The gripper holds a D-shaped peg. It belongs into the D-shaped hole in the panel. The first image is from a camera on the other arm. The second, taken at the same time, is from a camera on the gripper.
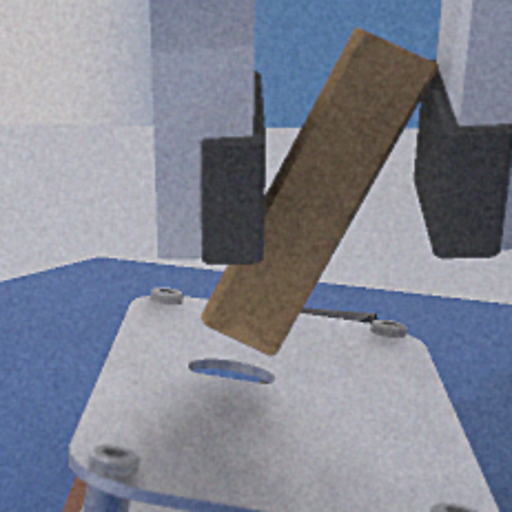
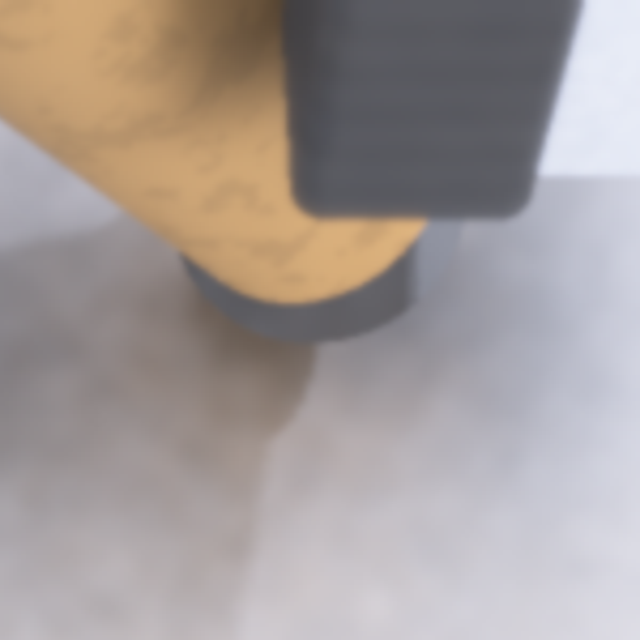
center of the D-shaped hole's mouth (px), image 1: (231, 371)
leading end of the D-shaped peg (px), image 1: (237, 336)
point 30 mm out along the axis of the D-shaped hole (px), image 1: (269, 161)
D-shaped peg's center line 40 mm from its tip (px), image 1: (384, 70)
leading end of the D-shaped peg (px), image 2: (312, 157)
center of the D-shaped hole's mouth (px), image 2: (318, 198)
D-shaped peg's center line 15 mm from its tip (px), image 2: (159, 20)
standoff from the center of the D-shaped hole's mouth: 5 mm
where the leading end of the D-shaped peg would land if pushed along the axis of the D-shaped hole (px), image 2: (319, 203)
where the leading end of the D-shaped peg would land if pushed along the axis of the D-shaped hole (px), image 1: (231, 371)

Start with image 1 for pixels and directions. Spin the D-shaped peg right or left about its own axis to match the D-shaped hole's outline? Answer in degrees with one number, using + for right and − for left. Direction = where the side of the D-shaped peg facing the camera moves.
-2

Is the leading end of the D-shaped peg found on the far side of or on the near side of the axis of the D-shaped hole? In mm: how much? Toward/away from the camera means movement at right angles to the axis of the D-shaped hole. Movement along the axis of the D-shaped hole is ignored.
0 mm

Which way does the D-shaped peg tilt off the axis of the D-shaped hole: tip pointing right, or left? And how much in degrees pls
left, 18 degrees

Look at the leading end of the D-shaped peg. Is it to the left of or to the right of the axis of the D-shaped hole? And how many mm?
0 mm

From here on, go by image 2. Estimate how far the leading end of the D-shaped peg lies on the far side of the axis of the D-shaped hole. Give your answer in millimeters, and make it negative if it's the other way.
0

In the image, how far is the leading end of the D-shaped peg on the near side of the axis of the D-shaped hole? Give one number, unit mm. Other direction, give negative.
0

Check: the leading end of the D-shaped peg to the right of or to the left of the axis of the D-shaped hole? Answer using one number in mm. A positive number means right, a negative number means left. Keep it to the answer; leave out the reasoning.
0
